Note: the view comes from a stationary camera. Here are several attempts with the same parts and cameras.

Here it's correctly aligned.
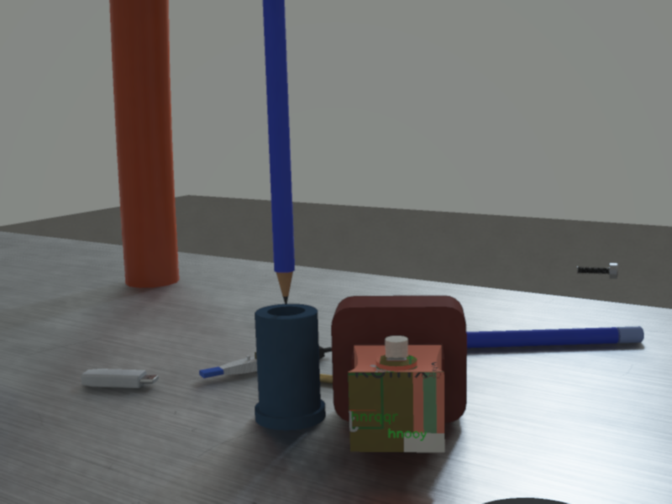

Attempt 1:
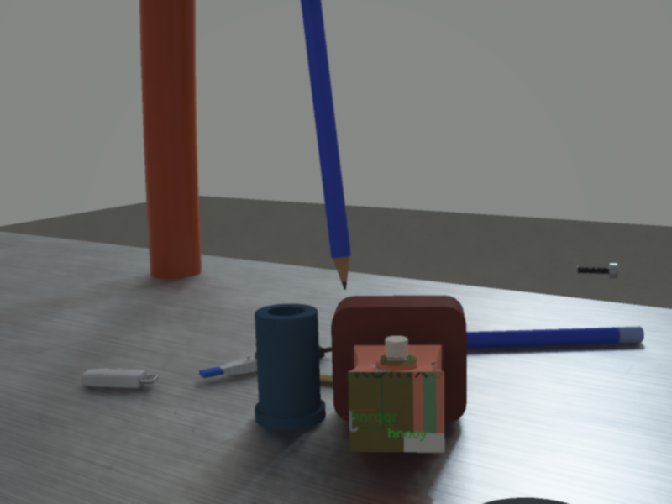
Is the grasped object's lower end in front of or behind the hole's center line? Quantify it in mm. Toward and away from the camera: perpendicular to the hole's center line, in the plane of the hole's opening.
Behind, 11.7 mm
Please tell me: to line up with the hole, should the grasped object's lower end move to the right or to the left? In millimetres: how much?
Left, 26.5 mm
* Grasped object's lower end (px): (345, 289)
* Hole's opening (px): (286, 311)
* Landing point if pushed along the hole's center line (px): (345, 302)
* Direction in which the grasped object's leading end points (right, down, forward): [0.12, 0.99, 0.06]
